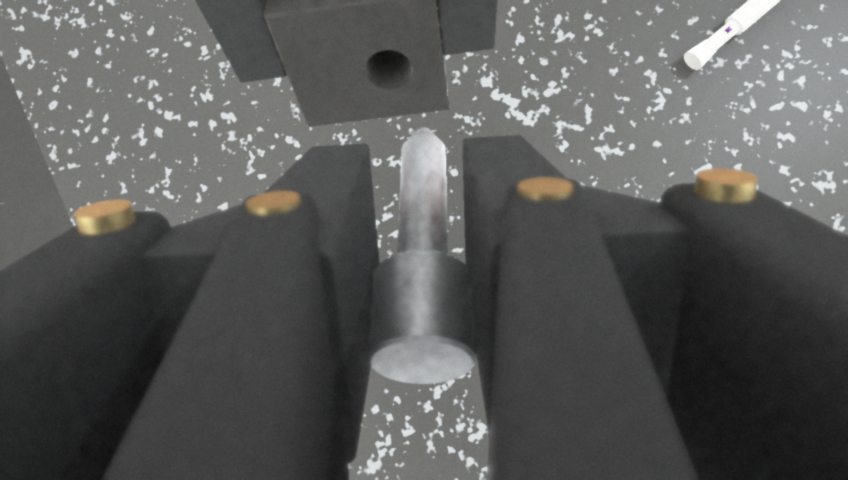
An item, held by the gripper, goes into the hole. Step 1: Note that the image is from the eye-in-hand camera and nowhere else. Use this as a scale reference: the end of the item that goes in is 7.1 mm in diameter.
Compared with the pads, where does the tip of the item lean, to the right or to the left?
Right
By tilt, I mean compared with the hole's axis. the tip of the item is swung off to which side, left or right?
right
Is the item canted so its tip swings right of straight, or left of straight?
Right
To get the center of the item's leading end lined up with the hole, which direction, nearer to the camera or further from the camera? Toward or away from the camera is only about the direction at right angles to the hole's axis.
Nearer
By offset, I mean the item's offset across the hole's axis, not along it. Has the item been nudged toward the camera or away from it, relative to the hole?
Away from it
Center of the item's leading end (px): (423, 132)
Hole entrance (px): (388, 70)
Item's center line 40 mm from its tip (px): (421, 355)
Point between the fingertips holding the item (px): (419, 219)
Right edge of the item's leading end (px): (430, 132)
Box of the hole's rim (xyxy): [365, 49, 412, 89]
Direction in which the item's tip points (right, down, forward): [0.02, -0.80, 0.60]
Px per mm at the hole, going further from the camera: 5.0
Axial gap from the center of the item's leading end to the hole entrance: 9 mm
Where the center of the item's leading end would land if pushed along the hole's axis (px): (422, 98)
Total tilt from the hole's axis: 1.9 deg
